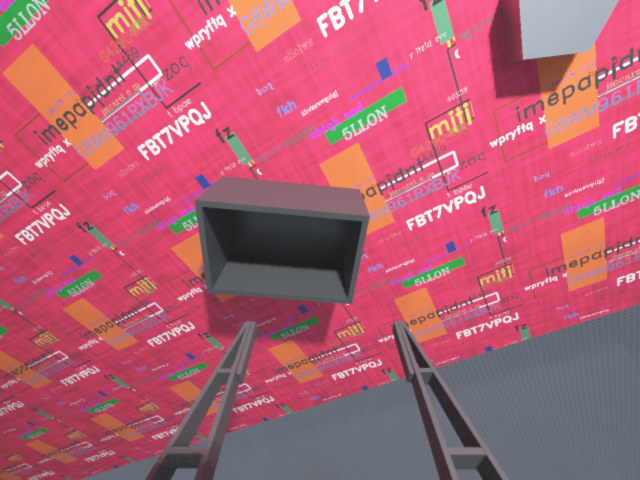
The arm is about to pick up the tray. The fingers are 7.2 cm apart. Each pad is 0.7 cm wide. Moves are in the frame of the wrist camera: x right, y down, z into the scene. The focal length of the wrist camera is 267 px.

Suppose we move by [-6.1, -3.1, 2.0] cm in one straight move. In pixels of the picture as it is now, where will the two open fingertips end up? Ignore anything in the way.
[164, 264] and [282, 263]

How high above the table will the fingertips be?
7.1 cm

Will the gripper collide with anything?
No
